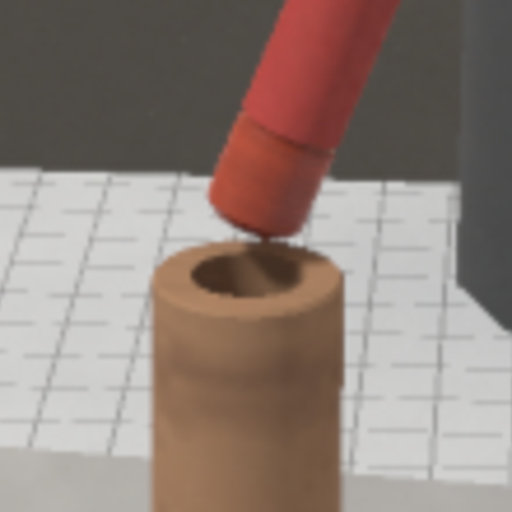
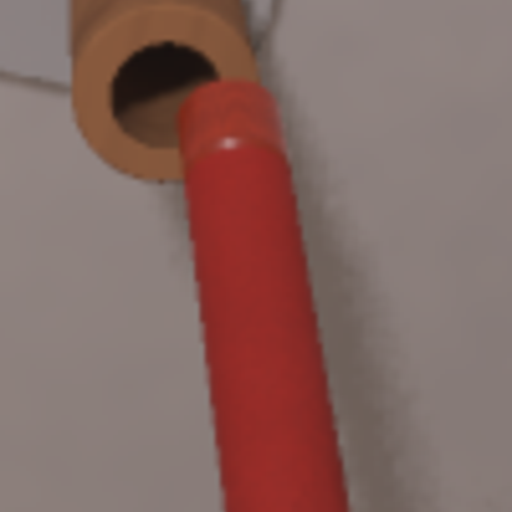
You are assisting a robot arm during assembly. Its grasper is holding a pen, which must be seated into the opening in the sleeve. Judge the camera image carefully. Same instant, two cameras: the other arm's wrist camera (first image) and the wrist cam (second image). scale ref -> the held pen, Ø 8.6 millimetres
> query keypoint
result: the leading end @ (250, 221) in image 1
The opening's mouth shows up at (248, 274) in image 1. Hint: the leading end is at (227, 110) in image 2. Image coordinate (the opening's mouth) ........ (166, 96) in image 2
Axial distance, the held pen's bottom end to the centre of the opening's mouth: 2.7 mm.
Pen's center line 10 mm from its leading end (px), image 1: (295, 115)
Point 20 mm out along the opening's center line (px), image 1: (250, 46)
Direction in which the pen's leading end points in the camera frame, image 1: [-0.39, 0.89, 0.23]
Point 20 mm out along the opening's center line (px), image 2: (178, 183)
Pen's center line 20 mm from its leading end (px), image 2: (253, 283)
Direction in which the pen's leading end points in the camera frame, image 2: [-0.04, -0.65, 0.76]
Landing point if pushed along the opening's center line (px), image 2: (225, 100)
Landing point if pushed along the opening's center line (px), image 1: (249, 251)
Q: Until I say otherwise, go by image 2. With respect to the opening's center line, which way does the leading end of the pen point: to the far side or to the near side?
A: Near side
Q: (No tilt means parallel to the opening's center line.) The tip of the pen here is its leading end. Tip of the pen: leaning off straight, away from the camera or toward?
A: Toward
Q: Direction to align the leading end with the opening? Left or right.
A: Left
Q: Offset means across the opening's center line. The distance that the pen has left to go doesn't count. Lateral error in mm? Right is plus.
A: 5 mm
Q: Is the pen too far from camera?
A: Yes
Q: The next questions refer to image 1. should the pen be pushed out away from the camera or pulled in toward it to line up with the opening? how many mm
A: pulled in toward the camera, 5 mm
